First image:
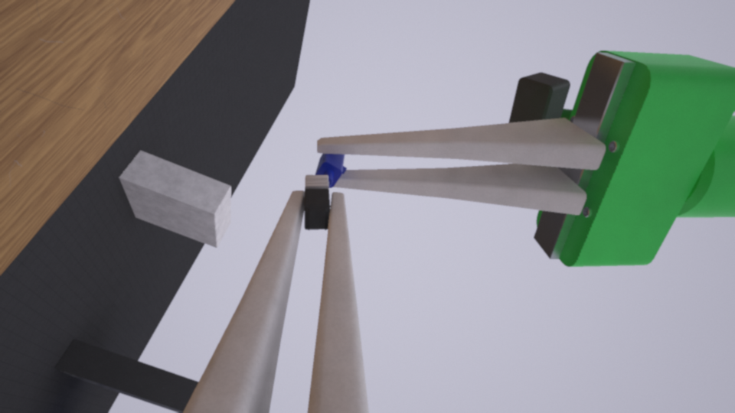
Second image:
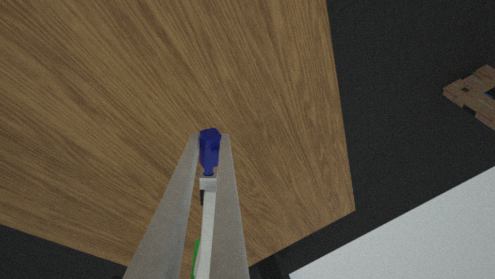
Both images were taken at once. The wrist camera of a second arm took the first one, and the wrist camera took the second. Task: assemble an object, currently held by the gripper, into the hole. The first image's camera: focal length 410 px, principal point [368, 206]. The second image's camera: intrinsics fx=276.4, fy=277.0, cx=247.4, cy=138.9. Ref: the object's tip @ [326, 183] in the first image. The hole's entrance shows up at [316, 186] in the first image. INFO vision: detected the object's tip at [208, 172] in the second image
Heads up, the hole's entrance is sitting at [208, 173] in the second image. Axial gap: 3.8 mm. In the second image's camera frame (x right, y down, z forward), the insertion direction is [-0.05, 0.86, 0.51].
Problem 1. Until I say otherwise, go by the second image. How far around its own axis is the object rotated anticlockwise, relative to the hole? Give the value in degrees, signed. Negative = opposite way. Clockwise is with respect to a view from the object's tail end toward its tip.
29
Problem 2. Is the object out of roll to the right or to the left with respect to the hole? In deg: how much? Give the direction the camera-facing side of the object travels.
29 degrees right
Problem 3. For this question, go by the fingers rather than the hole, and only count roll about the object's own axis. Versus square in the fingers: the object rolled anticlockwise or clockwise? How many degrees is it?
29 degrees anticlockwise
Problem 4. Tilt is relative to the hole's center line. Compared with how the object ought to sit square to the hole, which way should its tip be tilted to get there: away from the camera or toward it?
Toward it
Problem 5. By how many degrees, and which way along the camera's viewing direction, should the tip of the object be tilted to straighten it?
7° toward the camera
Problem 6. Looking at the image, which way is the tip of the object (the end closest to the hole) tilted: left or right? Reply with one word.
left
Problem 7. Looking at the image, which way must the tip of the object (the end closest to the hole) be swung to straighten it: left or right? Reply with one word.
right
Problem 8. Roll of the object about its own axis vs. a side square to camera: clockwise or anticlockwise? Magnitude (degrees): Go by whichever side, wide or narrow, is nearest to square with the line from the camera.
Hard to tell from this view: probably between 1 degree anticlockwise and 43 degrees anticlockwise. I'd look again from closer, or from another side.
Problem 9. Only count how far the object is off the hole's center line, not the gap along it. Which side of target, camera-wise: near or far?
Near.
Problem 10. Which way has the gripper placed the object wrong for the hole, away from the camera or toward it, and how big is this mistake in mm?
Toward the camera, 3.9 mm.
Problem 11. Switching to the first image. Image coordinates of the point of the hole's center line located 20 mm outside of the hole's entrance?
[316, 164]
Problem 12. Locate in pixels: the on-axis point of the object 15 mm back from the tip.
[329, 169]
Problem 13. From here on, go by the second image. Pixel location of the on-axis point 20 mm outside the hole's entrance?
[207, 146]
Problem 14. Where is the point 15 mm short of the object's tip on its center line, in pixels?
[209, 153]
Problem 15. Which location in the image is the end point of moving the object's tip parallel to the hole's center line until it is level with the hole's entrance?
[208, 177]
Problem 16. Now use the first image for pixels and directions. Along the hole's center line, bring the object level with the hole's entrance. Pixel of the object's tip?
[326, 187]
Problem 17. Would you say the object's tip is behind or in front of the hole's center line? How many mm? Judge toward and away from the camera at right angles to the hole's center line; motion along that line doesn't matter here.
0.6 mm behind
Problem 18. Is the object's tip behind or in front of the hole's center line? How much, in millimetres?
0.6 mm behind
